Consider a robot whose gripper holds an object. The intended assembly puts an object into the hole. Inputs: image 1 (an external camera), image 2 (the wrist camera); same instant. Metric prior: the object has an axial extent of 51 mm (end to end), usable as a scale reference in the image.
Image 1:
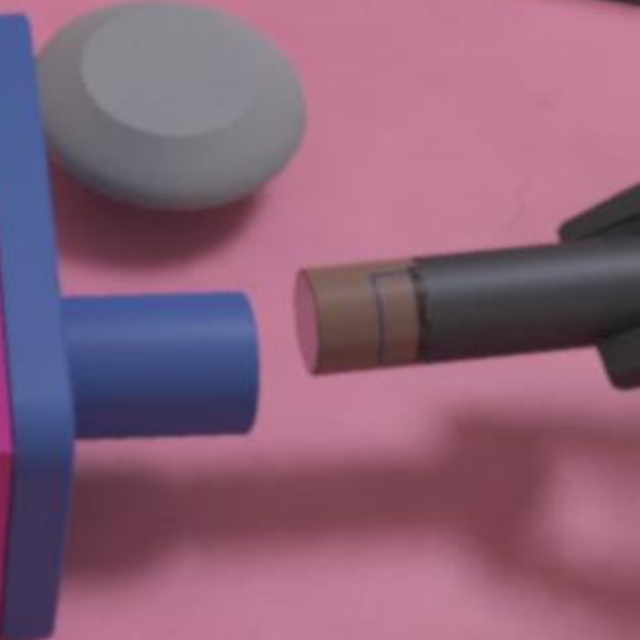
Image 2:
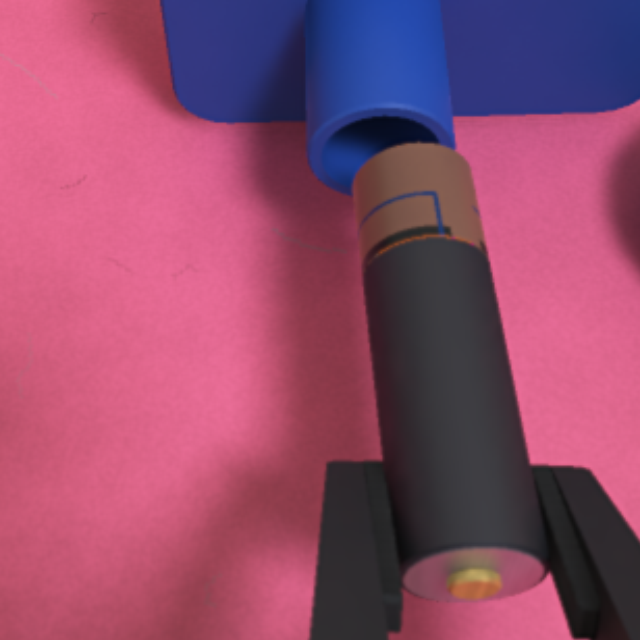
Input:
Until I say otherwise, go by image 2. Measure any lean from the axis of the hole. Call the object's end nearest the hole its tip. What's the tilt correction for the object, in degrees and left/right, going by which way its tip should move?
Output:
3° right

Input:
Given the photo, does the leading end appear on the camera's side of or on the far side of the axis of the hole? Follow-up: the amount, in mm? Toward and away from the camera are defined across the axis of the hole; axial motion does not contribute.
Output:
Camera's side, 3.8 mm

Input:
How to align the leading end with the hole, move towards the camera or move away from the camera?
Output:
Away

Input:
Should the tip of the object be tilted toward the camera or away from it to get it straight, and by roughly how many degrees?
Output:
Toward the camera, 3°

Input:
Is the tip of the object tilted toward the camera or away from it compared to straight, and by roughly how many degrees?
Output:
Away from the camera, 3°
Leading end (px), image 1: (305, 322)
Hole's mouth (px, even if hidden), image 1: (245, 362)
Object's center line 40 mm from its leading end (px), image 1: (604, 291)
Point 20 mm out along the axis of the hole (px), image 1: (396, 357)
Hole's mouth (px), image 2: (380, 155)
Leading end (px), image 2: (411, 181)
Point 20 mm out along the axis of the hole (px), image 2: (388, 285)
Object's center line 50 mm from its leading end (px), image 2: (472, 576)
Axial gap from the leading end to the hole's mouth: 7.7 mm
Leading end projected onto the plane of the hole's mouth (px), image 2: (407, 133)
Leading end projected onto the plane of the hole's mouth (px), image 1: (246, 324)

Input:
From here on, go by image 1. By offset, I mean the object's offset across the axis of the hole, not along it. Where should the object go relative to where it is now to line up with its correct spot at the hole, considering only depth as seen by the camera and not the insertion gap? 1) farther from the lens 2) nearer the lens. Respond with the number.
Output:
1

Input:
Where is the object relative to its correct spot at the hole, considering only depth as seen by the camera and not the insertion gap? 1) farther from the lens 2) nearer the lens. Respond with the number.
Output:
2

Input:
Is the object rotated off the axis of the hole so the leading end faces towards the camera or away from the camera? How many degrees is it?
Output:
Away, 1 degree
